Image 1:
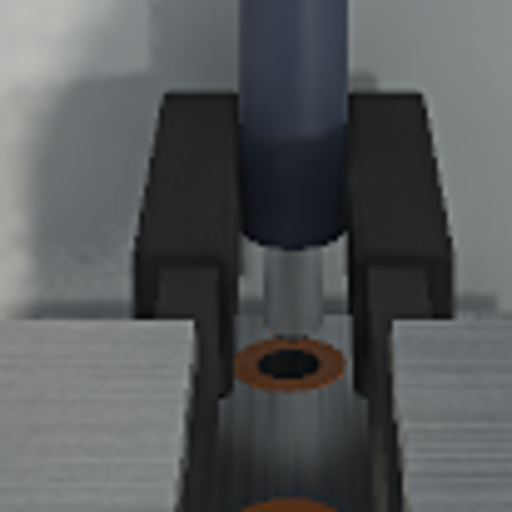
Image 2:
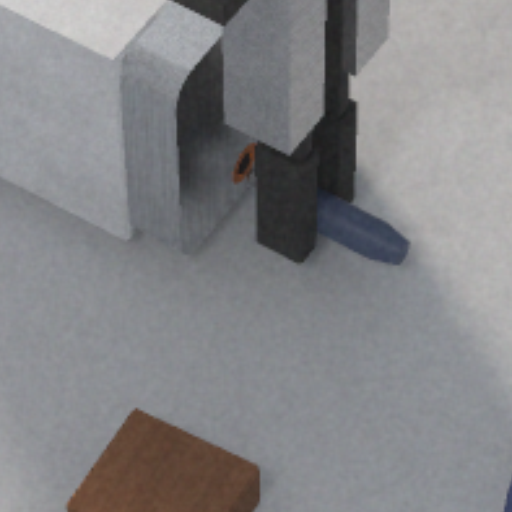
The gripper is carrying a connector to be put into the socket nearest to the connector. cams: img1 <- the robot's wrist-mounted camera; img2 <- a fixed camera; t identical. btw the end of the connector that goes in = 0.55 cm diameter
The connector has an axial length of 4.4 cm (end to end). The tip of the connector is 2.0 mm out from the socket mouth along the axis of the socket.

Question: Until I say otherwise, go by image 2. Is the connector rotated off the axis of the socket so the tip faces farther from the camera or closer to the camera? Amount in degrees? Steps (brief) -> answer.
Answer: Tip at (250, 175)
30 mm back along its center line: (354, 228)
If it were straight, that would be at (355, 226)
The difference has a component of 0.4 px closer to the camera
At about 1.25 px/mm, that's 0.4 / 1.25 = 0.3 mm
Its back end leans asin(0.3 / 30) = 1° that way, so its tip points farther from the camera
Answer: 1° farther
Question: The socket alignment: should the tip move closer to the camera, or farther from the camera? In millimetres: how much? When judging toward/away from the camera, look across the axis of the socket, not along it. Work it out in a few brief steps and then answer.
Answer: Image 2: tip at (250, 175), socket at (244, 163)
Image 1: tip at (293, 331), socket at (288, 364)
Let g be the gap along the axis, d the offset away from image 2's camera, and s the offset downward in image 2
s ≈ 1.9 mm
In image 2 it looks 2.6 mm out along the axis: 0.94 g + 0.34 d = 2.6
In image 1 it looks 0.5 mm across the axis (right is positive): -0.55 d + 0.84 s = 0.5
Solving: g = 2.0 mm, d = 2.0 mm
Answer: 2.0 mm closer
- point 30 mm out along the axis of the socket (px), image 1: (282, 70)
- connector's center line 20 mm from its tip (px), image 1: (293, 140)
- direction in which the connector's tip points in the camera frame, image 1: [0.00, 0.93, 0.36]
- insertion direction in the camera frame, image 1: [0.02, 0.93, 0.36]
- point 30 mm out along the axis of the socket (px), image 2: (349, 215)
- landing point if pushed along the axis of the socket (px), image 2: (243, 171)
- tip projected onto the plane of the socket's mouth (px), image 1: (293, 350)
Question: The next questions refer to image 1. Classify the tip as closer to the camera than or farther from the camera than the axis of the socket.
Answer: farther
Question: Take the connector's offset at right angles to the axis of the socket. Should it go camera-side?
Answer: Yes.
